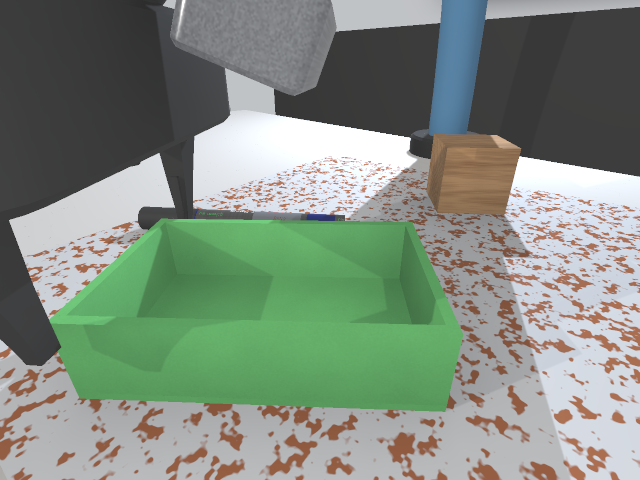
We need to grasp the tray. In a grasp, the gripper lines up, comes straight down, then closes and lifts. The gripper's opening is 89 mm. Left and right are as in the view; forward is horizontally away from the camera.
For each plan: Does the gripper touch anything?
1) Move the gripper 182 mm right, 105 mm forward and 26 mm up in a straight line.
Yes.
